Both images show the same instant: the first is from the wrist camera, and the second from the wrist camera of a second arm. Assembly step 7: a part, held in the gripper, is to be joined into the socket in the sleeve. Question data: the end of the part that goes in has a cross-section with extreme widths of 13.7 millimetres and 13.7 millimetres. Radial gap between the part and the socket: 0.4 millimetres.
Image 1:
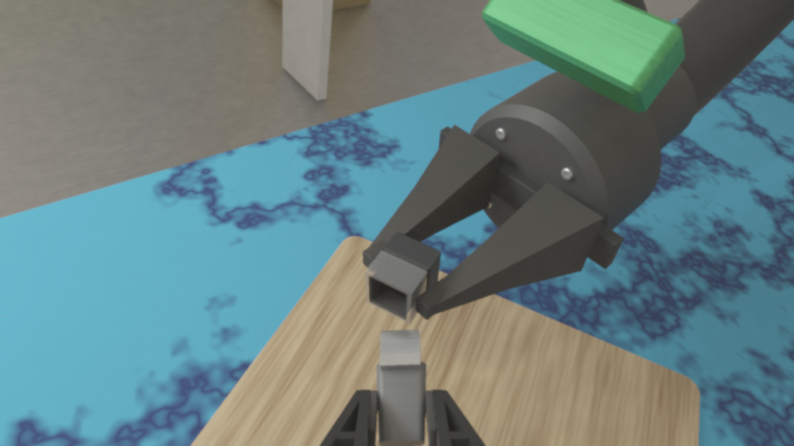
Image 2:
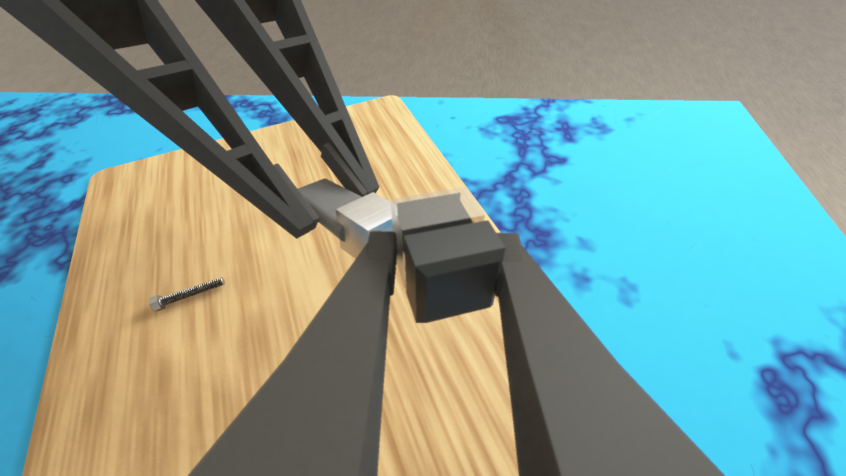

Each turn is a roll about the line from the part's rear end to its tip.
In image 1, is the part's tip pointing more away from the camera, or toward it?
Away
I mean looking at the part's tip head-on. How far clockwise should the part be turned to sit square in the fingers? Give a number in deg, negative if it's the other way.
-4
